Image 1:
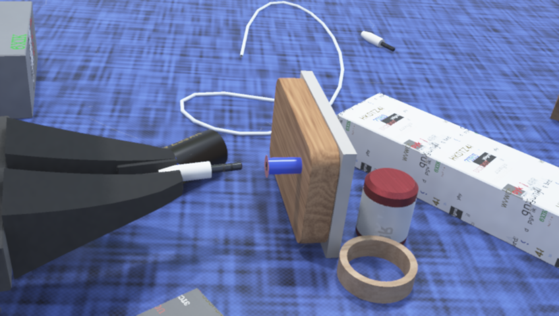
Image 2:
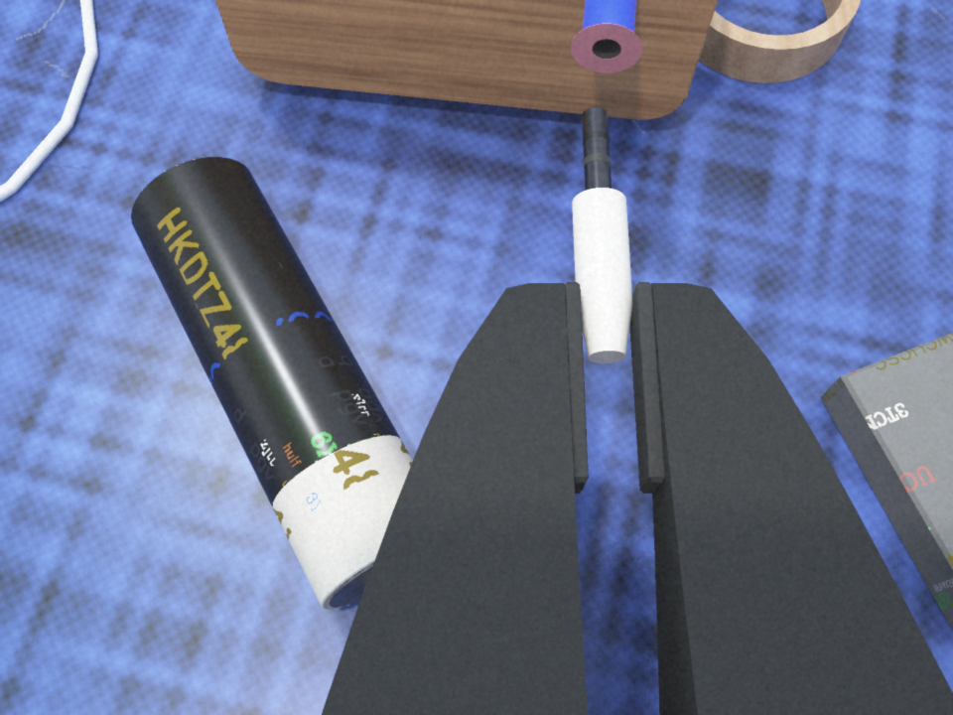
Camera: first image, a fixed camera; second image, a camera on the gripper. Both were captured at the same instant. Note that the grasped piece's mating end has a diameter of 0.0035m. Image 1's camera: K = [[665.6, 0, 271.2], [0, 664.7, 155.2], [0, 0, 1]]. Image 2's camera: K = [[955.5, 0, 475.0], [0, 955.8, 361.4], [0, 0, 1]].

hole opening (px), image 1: (266,166)
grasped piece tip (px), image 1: (241,165)
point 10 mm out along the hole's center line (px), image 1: (243,166)
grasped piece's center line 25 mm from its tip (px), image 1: (184,172)
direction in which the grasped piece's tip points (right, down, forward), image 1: [0.95, -0.11, 0.28]
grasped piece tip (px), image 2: (594,111)
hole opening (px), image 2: (606,48)
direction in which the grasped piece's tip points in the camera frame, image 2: [0.00, -0.94, 0.35]
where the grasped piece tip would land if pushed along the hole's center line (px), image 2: (600,48)
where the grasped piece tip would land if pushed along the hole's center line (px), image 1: (266,165)
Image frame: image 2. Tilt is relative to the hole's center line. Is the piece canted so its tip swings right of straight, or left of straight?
Left
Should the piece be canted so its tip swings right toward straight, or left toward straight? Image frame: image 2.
Right
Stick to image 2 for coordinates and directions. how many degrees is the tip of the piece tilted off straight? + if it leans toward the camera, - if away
+2°
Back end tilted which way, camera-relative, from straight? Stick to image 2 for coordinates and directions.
Away from the camera.
